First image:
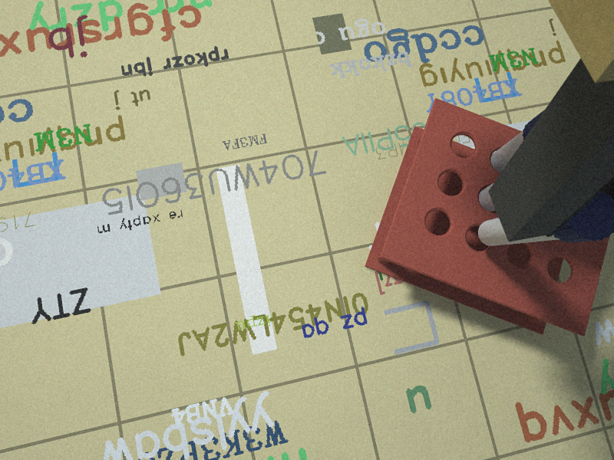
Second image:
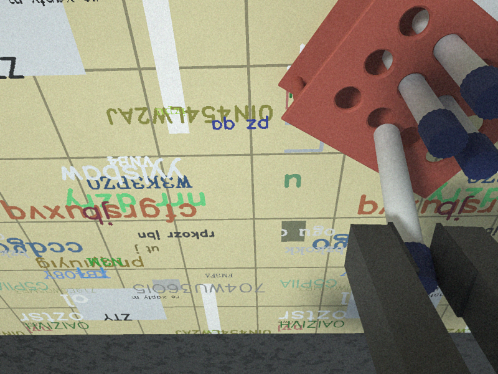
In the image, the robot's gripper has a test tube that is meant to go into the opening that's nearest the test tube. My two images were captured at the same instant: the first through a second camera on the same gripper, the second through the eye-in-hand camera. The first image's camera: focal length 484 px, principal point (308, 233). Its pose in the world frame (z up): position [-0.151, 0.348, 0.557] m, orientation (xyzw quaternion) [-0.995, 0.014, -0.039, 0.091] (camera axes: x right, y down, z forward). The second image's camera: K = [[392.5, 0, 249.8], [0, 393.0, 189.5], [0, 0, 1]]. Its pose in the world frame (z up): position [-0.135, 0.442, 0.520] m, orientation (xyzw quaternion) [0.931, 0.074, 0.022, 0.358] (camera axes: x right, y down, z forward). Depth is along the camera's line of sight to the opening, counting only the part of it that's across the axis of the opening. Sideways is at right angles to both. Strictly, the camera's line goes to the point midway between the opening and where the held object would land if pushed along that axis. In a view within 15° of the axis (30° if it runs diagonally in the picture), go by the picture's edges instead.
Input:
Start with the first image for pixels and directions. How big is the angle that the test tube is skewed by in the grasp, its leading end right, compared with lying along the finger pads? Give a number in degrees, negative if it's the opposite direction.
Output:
4.9
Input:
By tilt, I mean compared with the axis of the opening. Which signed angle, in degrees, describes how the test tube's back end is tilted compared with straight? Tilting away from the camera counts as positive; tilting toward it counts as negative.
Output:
-6.9°
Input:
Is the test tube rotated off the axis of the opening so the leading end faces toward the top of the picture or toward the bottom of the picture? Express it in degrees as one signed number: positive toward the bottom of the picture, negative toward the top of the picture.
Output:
-4.7
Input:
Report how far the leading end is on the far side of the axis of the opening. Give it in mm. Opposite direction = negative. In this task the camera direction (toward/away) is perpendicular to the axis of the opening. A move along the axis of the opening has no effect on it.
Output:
0
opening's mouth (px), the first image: (479, 237)
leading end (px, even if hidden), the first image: (490, 233)
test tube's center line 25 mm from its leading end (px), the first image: (523, 227)
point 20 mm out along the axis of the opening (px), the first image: (507, 226)
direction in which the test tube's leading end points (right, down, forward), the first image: [0.01, 0.06, 1.00]
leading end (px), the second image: (386, 132)
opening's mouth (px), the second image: (380, 119)
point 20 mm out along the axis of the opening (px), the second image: (395, 153)
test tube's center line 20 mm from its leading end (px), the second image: (393, 173)
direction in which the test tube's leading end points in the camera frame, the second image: [0.11, -0.74, 0.67]
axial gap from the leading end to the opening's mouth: 8 mm
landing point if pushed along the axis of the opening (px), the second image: (380, 119)
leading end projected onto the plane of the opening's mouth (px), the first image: (479, 237)
